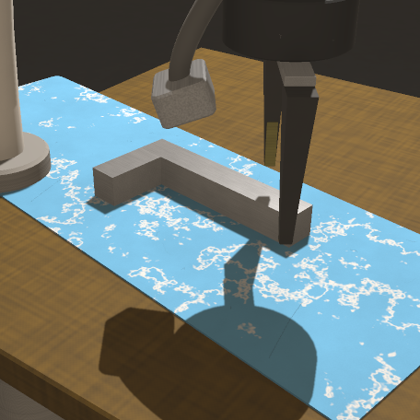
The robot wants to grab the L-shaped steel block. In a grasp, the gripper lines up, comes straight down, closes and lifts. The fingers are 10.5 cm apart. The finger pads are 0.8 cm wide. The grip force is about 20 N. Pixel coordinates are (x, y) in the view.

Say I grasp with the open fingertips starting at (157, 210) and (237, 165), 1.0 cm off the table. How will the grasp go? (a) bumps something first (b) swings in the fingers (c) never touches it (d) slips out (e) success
e
